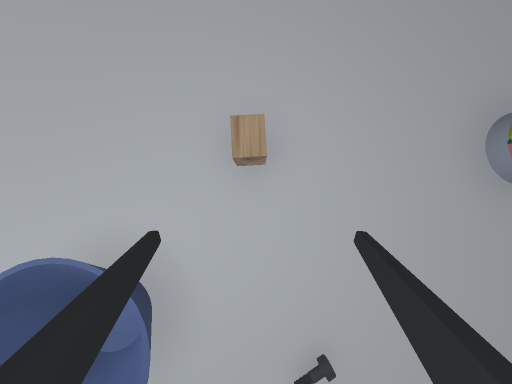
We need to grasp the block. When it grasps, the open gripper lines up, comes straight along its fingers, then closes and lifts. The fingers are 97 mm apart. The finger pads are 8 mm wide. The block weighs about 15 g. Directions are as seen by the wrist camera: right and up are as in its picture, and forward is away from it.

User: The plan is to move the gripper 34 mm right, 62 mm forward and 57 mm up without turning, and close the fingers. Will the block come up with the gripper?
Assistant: No.

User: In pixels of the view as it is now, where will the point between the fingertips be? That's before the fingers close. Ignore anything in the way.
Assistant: (297, 149)

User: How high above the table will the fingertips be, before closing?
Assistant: 11 mm

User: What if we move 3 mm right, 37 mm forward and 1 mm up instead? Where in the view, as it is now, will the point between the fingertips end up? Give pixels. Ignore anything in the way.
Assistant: (260, 221)

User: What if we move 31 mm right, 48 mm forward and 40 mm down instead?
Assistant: (297, 274)

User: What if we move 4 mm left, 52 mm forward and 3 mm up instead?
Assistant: (251, 216)

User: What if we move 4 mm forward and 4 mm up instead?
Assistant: (257, 225)

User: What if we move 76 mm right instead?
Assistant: (410, 235)

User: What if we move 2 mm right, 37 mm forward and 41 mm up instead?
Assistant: (259, 165)

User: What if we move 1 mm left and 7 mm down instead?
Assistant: (255, 250)

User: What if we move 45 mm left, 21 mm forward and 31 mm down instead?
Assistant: (181, 279)
